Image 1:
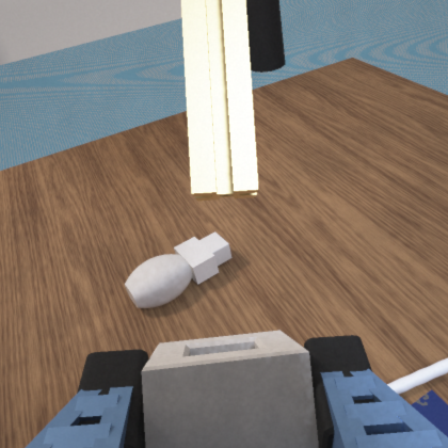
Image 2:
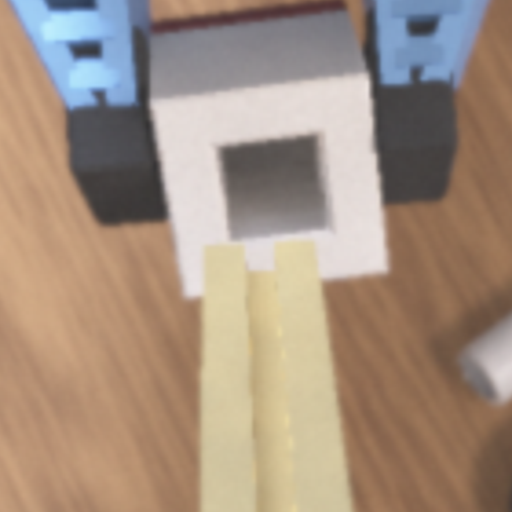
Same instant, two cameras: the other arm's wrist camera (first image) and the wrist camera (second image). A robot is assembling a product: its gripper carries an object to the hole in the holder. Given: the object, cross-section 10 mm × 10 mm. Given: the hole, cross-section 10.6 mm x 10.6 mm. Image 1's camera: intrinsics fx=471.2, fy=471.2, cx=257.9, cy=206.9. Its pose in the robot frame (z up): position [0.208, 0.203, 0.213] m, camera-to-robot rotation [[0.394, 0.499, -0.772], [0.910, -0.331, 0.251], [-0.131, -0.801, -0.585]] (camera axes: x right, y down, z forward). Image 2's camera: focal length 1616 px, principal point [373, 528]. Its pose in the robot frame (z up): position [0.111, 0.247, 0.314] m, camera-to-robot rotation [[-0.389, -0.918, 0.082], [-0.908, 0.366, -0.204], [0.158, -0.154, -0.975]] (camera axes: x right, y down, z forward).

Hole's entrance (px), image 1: [223, 345]
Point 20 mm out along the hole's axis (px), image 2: [284, 275]
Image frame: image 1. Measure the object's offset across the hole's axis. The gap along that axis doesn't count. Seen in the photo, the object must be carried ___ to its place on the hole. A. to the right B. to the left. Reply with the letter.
B
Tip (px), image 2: [262, 293]
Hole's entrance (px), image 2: [273, 191]
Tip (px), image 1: [225, 195]
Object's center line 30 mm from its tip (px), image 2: [272, 458]
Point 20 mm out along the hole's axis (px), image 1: [213, 216]
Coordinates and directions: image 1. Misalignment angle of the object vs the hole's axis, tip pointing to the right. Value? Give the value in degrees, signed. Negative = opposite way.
-1
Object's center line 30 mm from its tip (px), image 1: [215, 16]
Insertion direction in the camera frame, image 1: [0.09, 0.99, -0.13]
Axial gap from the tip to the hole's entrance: 23.2 mm
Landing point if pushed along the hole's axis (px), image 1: [238, 344]
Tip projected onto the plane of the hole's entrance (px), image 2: [251, 192]
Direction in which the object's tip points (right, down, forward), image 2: [-0.08, -0.54, 0.84]
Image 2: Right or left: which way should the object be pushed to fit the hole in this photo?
It should be pushed to the right.
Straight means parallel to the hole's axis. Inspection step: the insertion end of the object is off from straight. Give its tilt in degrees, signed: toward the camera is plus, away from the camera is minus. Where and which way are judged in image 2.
-2°
